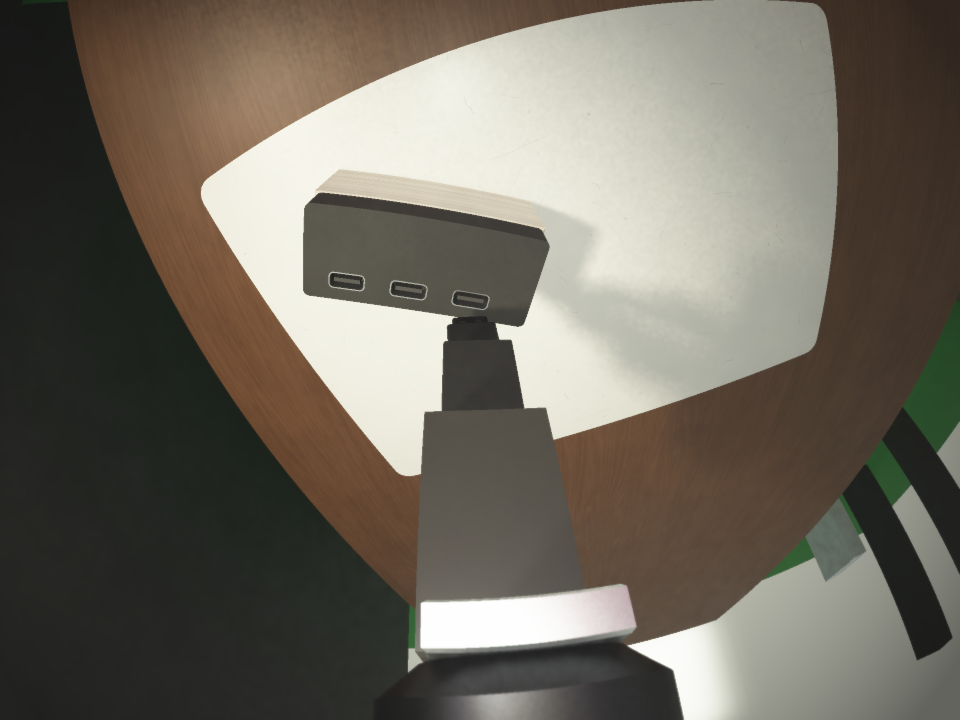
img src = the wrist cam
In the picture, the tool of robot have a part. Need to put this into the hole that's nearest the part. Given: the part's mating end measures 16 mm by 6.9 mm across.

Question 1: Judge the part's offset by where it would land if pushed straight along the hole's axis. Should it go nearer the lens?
Yes
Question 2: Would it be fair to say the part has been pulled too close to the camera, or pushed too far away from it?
pushed
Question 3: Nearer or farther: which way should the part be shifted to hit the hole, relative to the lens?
Nearer
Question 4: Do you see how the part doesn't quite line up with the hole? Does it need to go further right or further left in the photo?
It needs to go further right.
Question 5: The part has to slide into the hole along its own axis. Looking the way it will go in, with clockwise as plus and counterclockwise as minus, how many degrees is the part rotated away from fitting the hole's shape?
-12.4°
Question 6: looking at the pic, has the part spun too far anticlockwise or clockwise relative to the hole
anticlockwise
